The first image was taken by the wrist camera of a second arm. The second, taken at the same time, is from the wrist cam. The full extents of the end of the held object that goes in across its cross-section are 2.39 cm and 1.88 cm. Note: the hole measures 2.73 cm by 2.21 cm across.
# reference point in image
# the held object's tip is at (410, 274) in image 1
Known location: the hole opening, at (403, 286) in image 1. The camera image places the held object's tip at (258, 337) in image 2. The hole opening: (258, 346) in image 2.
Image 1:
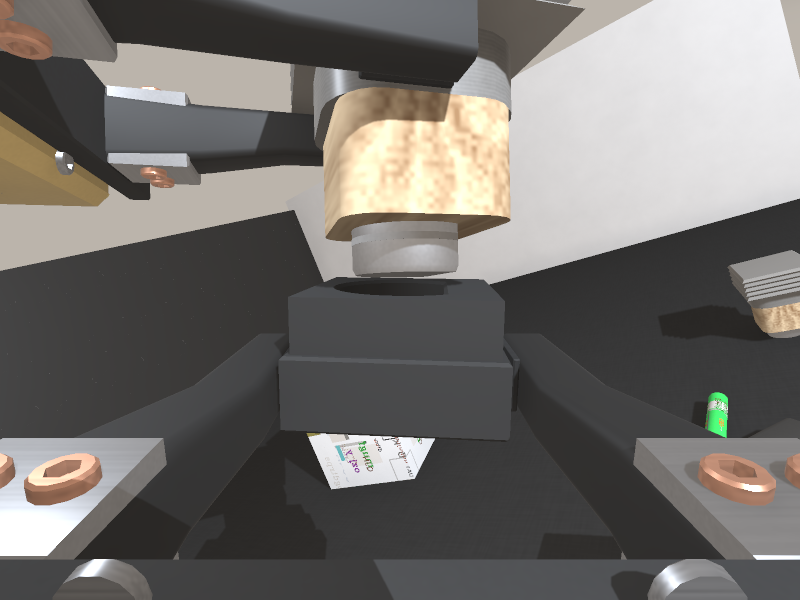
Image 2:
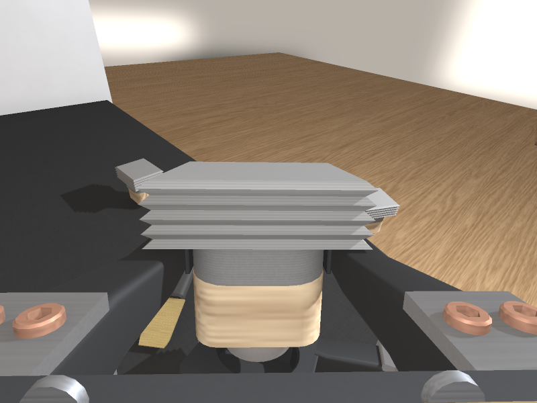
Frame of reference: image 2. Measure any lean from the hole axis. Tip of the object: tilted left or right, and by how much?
Right by 8°

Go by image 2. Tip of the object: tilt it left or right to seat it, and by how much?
Left by 8°

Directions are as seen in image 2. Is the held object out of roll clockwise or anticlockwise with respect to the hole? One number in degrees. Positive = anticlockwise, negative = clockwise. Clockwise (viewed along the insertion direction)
20

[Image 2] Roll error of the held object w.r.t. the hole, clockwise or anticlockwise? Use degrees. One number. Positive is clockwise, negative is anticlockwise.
-20

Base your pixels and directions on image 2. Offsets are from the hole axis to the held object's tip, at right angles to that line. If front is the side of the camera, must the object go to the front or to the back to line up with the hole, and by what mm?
To the front, 2 mm.

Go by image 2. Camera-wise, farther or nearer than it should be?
Farther

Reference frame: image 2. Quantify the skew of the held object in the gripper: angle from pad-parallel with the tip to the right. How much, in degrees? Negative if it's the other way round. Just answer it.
0

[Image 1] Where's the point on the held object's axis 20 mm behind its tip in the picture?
(407, 178)

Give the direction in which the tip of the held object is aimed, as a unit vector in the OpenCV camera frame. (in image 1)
[0.02, 1.00, 0.01]

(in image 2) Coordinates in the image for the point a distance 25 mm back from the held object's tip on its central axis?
(258, 270)

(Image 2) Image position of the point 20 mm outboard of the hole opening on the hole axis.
(267, 294)

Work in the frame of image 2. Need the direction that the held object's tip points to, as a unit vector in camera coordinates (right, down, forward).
[-0.01, 0.97, 0.23]

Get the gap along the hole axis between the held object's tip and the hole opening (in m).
0.002 m

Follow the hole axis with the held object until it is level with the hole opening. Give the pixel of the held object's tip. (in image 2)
(257, 343)

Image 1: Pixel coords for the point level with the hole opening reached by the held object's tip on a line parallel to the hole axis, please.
(410, 286)

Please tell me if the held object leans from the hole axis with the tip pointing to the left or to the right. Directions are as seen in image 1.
Right

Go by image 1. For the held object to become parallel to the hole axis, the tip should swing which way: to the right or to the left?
Left
